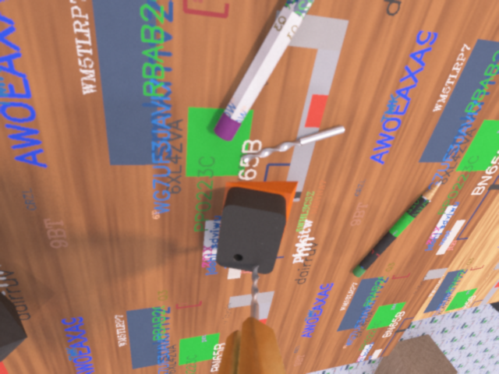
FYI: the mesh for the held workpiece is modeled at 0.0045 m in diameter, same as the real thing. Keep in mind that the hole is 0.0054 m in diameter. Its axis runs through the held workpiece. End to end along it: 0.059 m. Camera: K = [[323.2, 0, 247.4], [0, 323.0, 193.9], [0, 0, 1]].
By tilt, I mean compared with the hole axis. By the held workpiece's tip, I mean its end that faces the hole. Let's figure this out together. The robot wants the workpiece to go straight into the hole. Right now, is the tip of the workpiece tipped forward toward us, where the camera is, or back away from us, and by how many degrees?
Back away from us, 8 degrees.

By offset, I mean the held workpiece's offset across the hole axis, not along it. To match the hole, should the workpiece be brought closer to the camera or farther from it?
Closer

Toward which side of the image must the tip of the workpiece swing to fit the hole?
Right

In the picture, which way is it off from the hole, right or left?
right

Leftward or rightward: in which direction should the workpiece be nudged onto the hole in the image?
Leftward

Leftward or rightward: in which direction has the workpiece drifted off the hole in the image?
Rightward
